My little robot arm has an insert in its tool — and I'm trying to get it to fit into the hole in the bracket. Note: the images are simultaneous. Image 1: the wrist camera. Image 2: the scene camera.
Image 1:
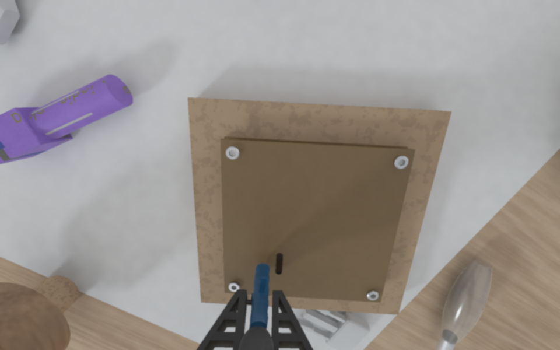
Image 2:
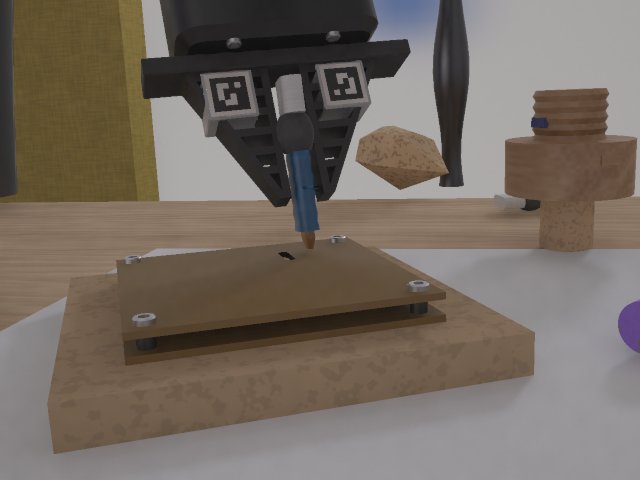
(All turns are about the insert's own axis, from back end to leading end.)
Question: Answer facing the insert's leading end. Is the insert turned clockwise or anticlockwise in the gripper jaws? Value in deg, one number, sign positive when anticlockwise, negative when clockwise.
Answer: 5.7
